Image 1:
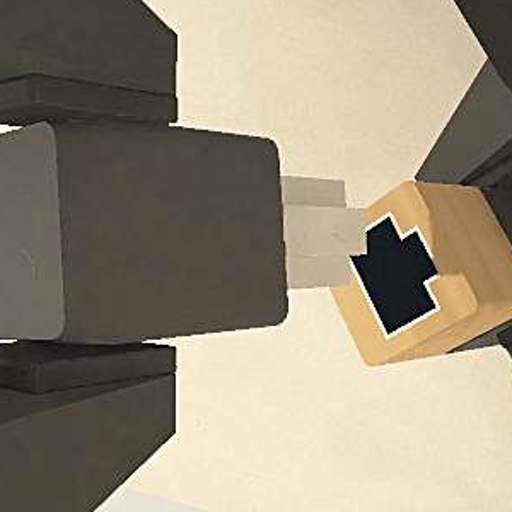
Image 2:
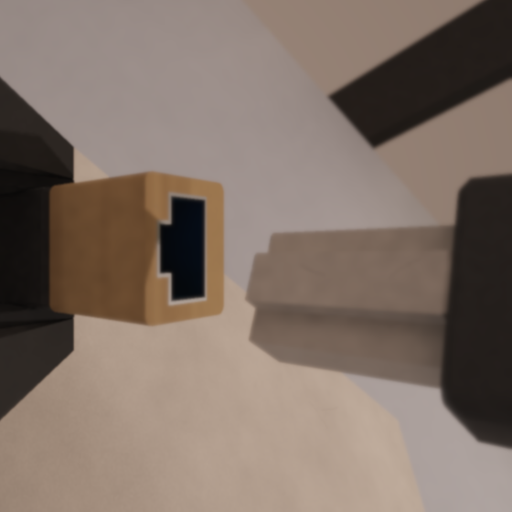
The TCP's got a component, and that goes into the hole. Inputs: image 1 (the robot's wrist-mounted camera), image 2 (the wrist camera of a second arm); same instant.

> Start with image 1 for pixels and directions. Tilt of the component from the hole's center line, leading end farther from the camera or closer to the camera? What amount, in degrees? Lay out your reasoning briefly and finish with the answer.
If it were straight, the component would be seen about 36° from end-on
It's seen about 34° from end-on
Its back end leans 36 - 34 = 2° closer to the camera, so its leading end points farther from the camera
Answer: farther, 2°
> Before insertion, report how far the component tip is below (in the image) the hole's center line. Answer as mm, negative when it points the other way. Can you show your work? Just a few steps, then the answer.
Leading end at [323, 235], hole at [388, 275]
Gap along the axis ≈ 10.5 mm
Pushed straight in, it lands at [375, 235]
Its miss has a component of 40.1 px up in the image
Scale that way ≈ 8.3 px/mm
Offset = 40.1 / 8.3 = 4.8 mm
Answer: -4.8
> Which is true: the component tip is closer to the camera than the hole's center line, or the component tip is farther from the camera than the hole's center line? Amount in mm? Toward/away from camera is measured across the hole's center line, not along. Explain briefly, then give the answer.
Image 1: leading end at [323, 235], hole at [388, 275]
Image 2: leading end at [273, 297], hole at [188, 248]
Let g be the gap along the axis, d the offset away from image 1's camera, and s the offset downward in image 1
s ≈ -4.8 mm
In image 1 it looks 6.8 mm out along the axis: 0.53 g + 0.85 d + 0.04 s = 6.8
In image 2 it looks 8.4 mm out along the axis: 0.84 g + 0.48 d + 0.26 s = 8.4
Solving: g = 10.5 mm, d = 1.7 mm
Answer: farther, 1.7 mm
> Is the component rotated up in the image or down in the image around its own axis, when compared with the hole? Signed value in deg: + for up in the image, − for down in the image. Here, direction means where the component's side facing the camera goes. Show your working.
Across its leading end, its midline runs from [320, 184] to [327, 286]
Matched to the hole, that would run from [302, 191] to [346, 280]
So it's rolled about 26° down in the image
Answer: -26
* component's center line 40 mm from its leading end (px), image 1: [45, 234]
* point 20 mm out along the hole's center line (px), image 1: [284, 280]
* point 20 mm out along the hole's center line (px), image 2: [385, 248]
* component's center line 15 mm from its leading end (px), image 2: [465, 309]
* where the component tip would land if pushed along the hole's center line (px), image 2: [184, 290]
